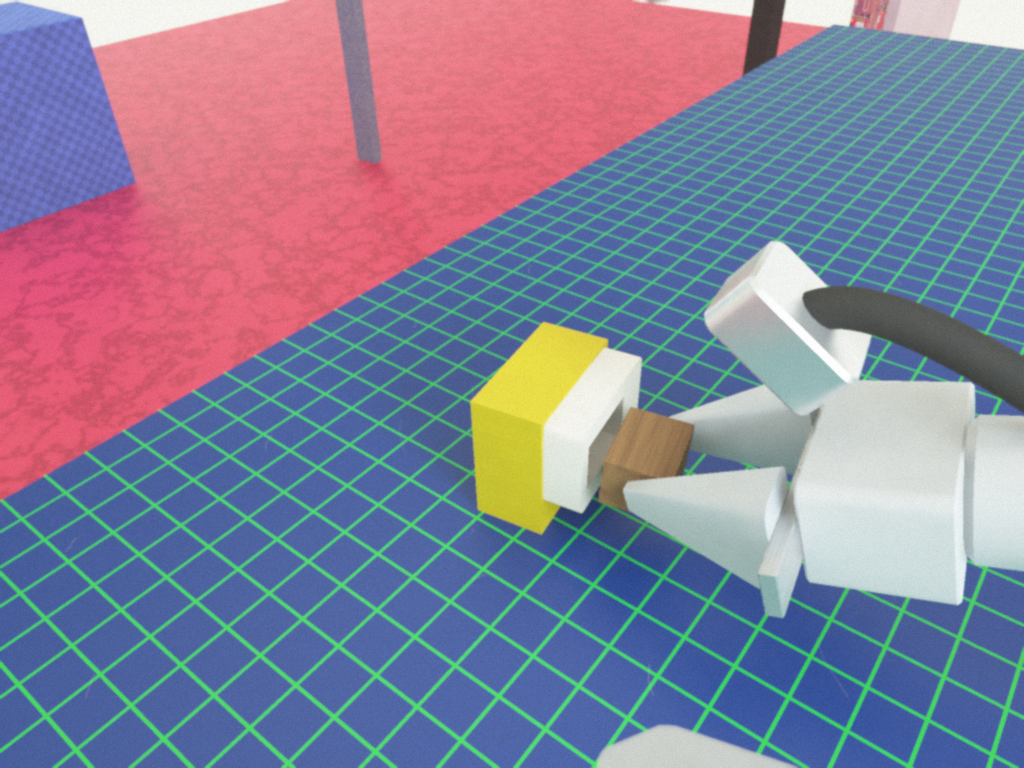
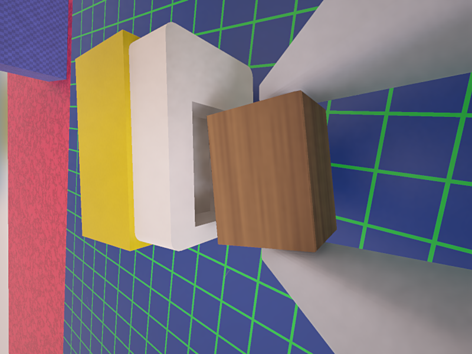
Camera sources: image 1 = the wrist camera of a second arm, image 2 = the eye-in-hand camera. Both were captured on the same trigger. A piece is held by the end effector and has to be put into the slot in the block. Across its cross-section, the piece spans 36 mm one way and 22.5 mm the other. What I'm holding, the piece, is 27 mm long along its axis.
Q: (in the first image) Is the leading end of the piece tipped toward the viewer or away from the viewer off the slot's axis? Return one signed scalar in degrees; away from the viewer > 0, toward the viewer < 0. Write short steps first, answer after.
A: If it were straight, the piece would be seen about 76° from end-on
It's seen about 81° from end-on
Its tail end leans 81 - 76 = 5° away from the viewer, so its leading end points toward the viewer
=> -5

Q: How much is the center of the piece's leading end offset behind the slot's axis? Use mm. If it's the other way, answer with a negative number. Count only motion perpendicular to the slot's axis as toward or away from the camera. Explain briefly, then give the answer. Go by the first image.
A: The first image: leading end at (614, 453), slot at (605, 442)
The second image: leading end at (233, 178), slot at (218, 164)
Let g be the gap along the axis, d the offset away from the first image's camera, and s the offset downward in the first image
s ≈ 3.2 mm
In the first image it looks 4.8 mm out along the axis: 0.96 g + 0.26 d = 4.8
In the second image it looks 4.4 mm across the axis (down is positive): -0.71 d + 0.7 s = 4.4
Solving: g = 5.8 mm, d = -3.0 mm
=> -3.0

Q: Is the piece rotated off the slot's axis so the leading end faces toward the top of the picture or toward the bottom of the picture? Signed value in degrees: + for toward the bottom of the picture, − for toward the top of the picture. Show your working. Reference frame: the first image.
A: Leading end at (614, 453)
20 mm back along its center line: (662, 467)
If it were straight, that would be at (661, 468)
The difference has a component of 1.1 px toward the top of the picture
At about 2.5 px/mm, that's 1.1 / 2.5 = 0.4 mm
Its tail end leans asin(0.4 / 20) = 1° that way, so its leading end points toward the bottom of the picture
=> +1
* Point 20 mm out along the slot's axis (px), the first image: (651, 456)
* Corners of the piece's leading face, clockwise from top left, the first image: (630, 406), (624, 446), (597, 501), (603, 461)
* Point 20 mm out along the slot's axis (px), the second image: (273, 163)
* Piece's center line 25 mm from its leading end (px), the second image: (312, 170)
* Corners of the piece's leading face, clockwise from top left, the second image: (206, 116), (246, 126), (255, 227), (217, 244)
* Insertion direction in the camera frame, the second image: [-0.81, -0.01, 0.59]
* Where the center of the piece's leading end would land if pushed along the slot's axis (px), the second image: (219, 178)
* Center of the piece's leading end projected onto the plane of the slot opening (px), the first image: (601, 448)
